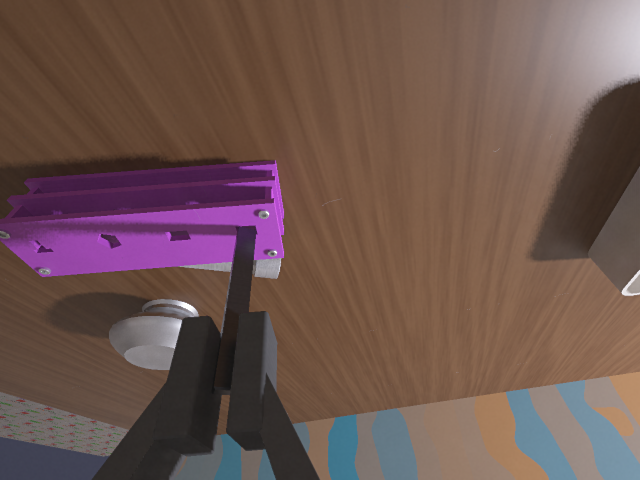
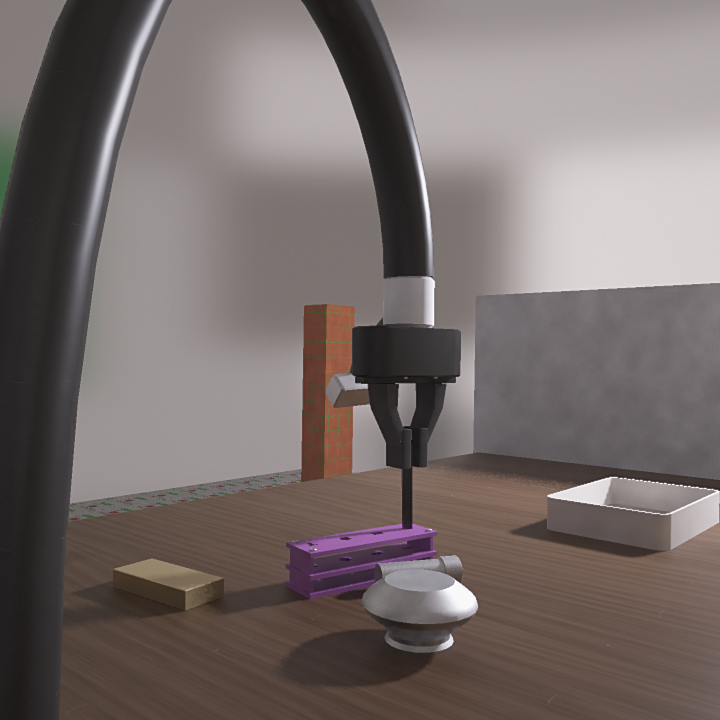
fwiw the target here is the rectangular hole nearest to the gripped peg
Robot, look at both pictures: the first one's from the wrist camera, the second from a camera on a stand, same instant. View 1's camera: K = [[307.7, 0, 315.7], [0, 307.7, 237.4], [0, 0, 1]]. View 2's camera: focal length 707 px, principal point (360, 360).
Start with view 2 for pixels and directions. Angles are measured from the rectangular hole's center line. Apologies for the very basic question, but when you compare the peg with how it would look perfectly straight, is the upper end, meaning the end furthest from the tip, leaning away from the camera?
Yes
